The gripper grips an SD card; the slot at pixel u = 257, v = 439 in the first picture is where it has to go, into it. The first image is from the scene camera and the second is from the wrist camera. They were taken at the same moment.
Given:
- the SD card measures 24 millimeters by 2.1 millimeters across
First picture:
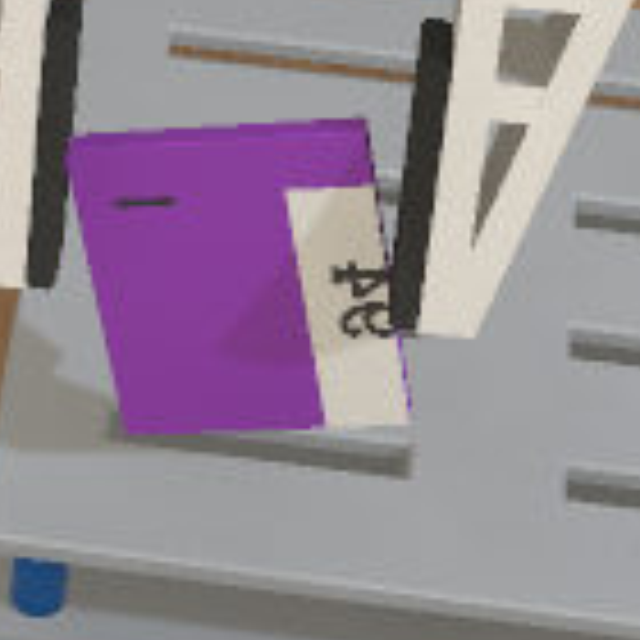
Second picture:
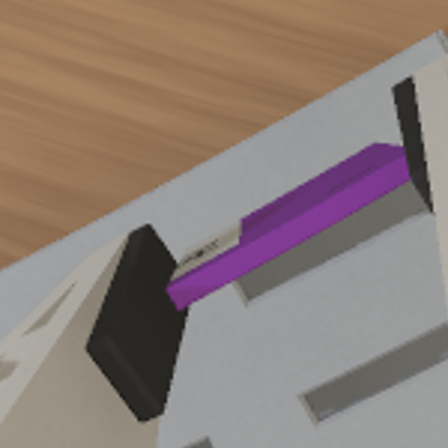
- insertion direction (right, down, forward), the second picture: [0.21, 0.05, 0.98]
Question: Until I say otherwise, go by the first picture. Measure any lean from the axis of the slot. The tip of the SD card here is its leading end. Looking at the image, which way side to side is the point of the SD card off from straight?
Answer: Right
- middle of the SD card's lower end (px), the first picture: (267, 423)
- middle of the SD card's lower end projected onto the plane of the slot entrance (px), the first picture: (257, 499)
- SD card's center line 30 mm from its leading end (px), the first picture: (217, 152)
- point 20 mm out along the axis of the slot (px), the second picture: (307, 280)
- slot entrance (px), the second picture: (332, 240)
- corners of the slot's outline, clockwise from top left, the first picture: (112, 404), (407, 442), (405, 474), (107, 436)
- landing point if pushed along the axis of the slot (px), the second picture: (298, 190)
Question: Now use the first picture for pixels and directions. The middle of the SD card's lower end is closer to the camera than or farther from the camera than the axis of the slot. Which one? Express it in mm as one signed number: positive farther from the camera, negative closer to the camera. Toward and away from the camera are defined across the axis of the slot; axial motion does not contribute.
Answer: -7
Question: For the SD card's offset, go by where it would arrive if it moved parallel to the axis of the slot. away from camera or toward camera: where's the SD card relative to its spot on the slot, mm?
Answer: toward camera, 7 mm
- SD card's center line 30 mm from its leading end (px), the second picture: (296, 228)
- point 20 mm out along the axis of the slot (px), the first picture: (279, 272)
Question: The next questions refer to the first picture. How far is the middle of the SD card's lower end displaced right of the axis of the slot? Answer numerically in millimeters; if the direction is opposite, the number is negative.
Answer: 1
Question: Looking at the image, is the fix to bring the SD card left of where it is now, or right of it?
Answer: The fix is to bring it left.
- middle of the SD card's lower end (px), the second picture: (285, 204)
